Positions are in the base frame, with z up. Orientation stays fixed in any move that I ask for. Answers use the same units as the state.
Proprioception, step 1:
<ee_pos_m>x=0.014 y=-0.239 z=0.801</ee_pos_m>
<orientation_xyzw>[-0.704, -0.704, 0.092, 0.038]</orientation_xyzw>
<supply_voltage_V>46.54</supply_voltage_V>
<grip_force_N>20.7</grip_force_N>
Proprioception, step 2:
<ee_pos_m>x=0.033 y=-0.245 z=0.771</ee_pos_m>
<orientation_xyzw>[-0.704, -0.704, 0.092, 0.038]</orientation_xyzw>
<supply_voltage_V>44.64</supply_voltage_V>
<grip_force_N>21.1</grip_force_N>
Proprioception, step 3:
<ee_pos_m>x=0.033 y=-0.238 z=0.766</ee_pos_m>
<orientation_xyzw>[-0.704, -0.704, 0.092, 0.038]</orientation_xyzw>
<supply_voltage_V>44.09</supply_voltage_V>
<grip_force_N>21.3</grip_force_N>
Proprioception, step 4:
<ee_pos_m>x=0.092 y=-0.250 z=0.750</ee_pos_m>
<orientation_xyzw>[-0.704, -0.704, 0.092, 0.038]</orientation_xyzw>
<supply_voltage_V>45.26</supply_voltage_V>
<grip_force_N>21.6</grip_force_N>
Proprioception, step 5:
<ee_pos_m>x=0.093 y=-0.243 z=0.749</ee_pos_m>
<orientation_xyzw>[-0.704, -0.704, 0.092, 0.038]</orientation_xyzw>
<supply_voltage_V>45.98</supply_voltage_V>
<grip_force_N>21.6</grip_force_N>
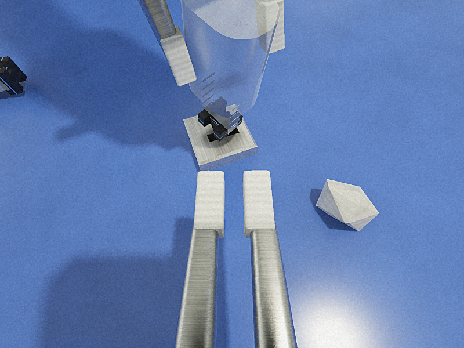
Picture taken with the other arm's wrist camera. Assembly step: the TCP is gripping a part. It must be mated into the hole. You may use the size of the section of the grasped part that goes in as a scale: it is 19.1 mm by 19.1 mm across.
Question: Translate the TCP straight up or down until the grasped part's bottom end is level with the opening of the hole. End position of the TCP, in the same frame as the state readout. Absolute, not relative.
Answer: x=0.093 y=-0.243 z=0.744
